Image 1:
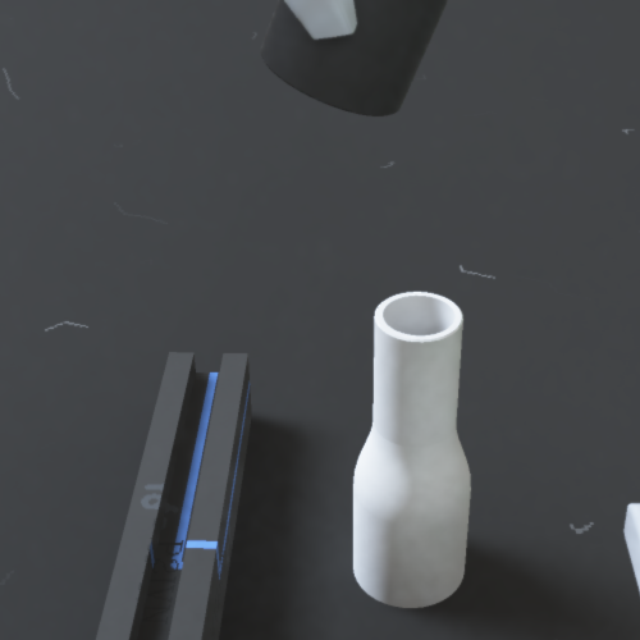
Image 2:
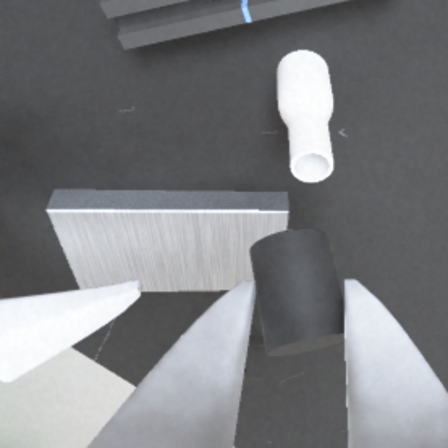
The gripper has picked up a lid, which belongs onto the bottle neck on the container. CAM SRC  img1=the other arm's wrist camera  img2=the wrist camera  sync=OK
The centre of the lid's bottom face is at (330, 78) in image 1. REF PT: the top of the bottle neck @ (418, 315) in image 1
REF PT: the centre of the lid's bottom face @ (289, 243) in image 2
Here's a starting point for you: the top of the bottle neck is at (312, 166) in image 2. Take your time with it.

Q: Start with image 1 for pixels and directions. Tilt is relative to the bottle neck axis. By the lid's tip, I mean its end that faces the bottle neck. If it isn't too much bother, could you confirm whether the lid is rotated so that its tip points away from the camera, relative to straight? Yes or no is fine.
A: No

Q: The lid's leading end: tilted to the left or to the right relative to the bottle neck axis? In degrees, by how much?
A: left, 22 degrees

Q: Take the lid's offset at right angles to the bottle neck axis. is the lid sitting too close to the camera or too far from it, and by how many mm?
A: too close to the camera, 5.4 mm

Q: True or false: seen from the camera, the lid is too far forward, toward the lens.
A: True
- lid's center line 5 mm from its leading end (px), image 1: (346, 41)
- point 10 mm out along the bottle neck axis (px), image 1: (421, 255)
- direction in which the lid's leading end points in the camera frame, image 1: [-0.38, 0.78, 0.49]
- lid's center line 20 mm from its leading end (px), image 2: (306, 330)
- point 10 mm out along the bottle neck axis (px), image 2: (314, 190)
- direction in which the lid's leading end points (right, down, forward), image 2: [-0.22, -0.90, 0.37]
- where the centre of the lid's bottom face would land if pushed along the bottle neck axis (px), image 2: (284, 139)
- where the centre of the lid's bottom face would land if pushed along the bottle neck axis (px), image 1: (333, 335)

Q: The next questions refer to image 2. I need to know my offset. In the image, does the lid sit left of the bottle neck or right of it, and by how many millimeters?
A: Left of it, 7.4 mm

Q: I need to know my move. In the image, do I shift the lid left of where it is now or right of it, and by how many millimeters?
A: Right of it, 7.4 mm
